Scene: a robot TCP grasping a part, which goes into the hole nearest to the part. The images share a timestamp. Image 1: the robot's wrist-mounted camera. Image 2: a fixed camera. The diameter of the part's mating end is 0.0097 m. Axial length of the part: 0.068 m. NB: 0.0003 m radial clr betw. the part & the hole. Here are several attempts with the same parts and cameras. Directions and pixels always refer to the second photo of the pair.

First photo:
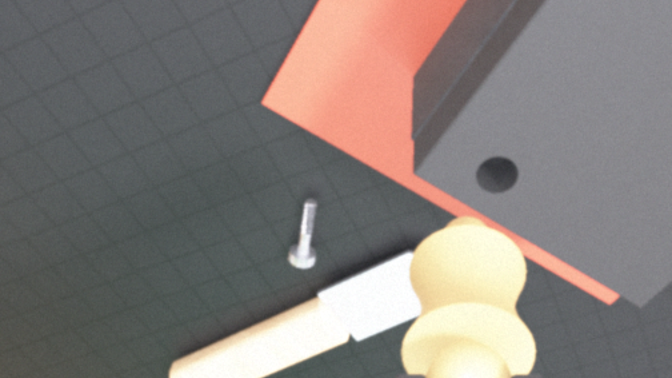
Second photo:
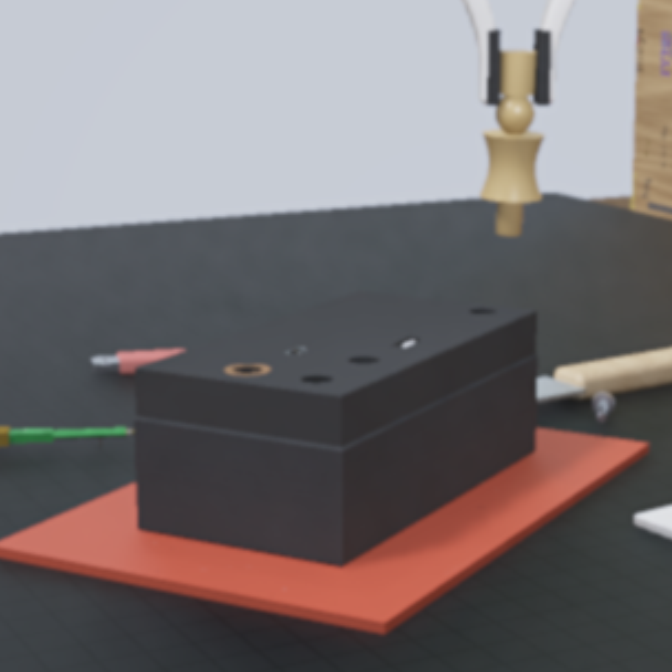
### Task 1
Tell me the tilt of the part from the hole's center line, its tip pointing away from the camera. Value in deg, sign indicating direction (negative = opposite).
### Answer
2
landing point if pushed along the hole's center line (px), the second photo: (507, 312)

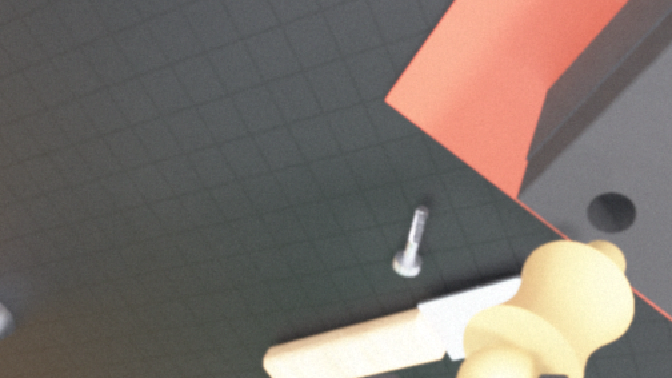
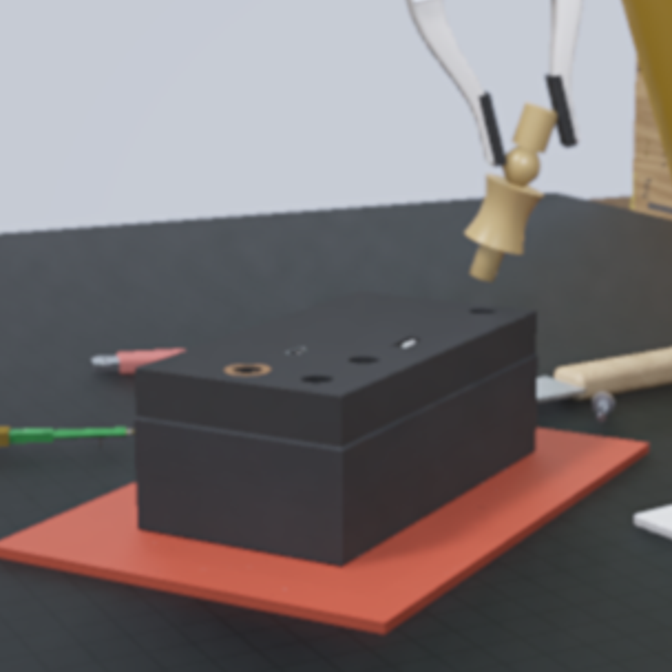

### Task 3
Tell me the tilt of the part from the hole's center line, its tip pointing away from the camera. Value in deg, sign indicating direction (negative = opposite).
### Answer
0
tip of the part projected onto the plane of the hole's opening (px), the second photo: (481, 309)

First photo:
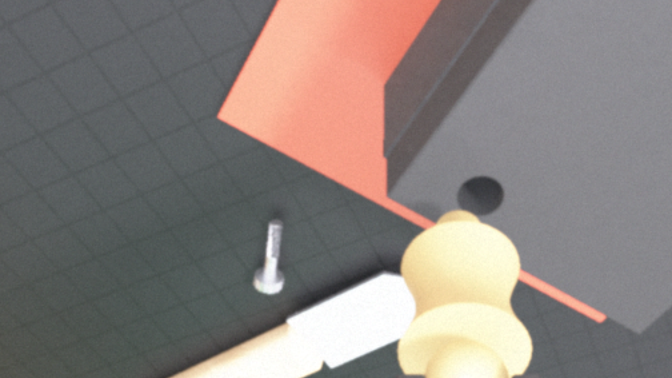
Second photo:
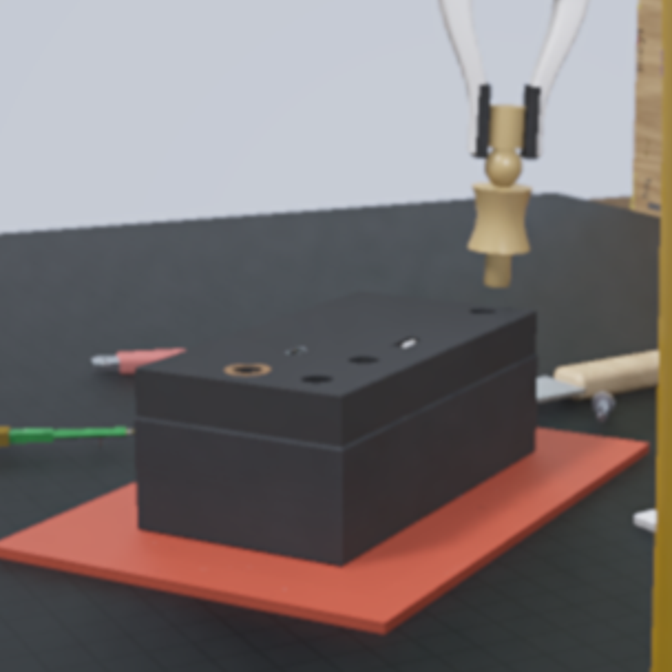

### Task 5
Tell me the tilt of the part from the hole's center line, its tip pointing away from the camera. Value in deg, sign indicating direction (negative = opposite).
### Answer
0
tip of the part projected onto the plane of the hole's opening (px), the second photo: (496, 310)

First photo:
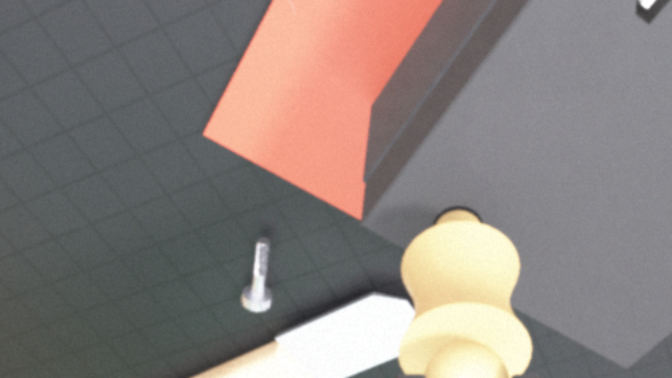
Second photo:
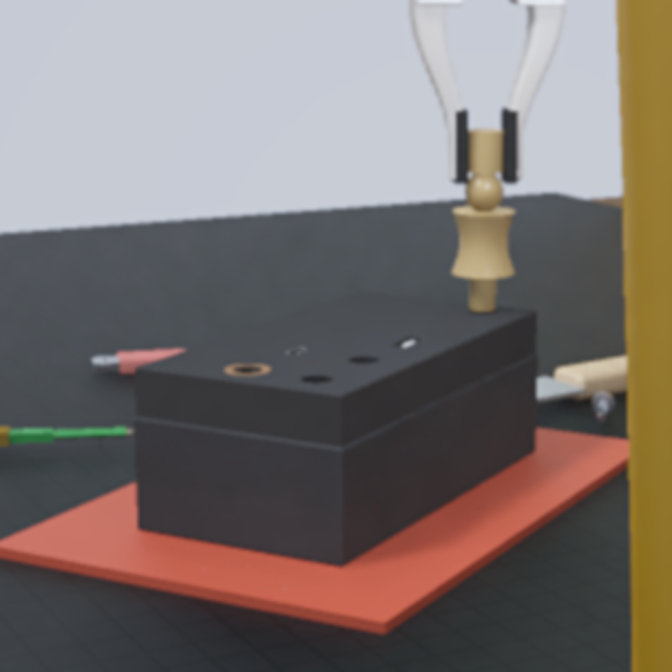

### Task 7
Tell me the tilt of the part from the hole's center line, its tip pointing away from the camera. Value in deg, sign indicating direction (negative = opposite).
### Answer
0
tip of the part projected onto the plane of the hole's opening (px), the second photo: (482, 311)

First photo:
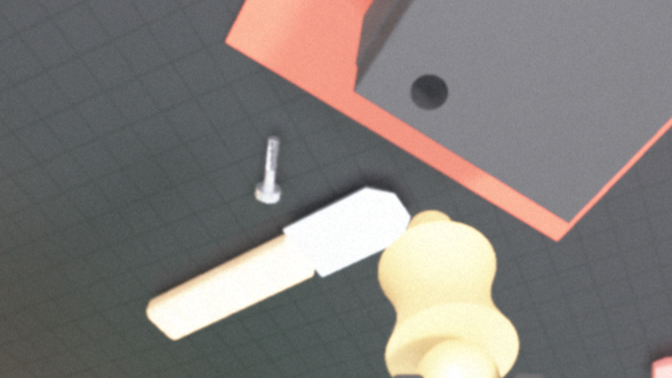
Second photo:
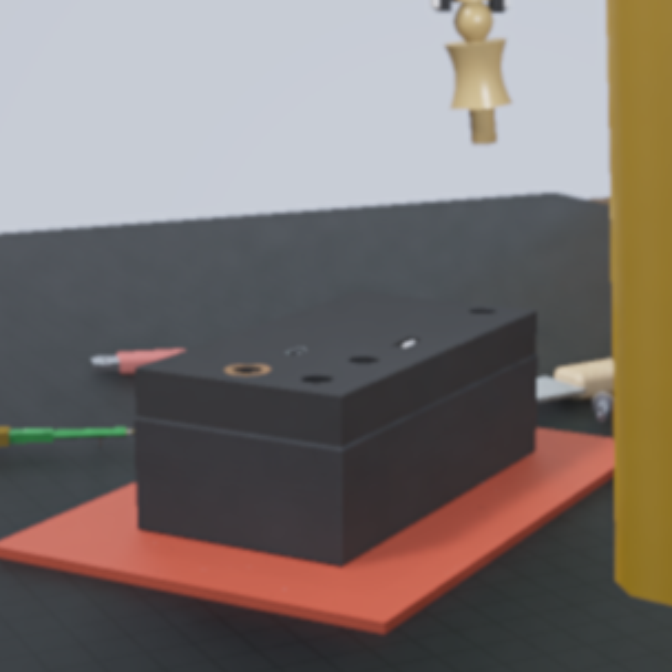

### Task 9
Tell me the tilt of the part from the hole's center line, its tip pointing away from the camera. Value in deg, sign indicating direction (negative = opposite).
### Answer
1
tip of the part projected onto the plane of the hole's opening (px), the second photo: (482, 311)

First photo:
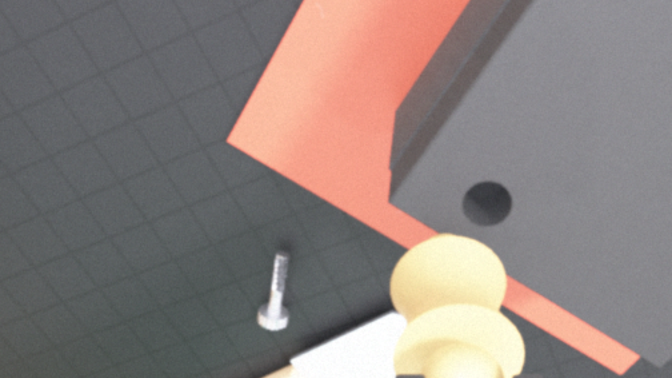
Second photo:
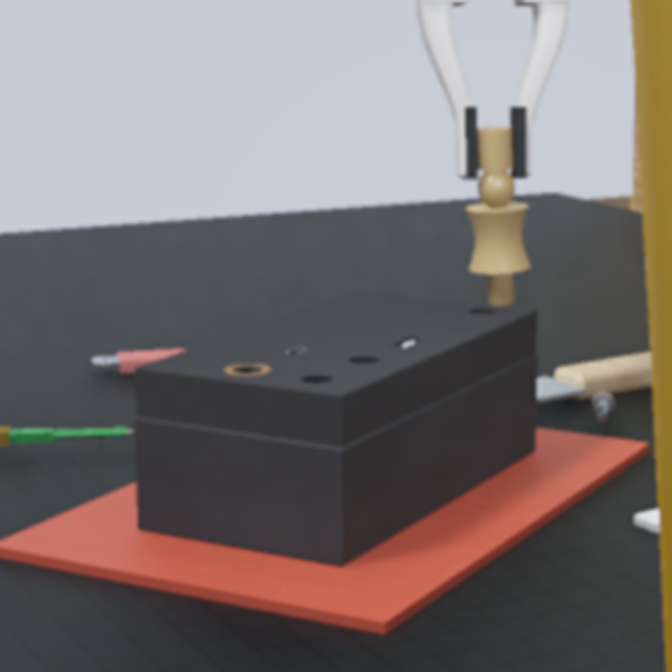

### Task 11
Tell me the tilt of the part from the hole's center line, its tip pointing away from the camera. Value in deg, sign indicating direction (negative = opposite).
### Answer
0
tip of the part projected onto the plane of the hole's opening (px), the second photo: (501, 304)
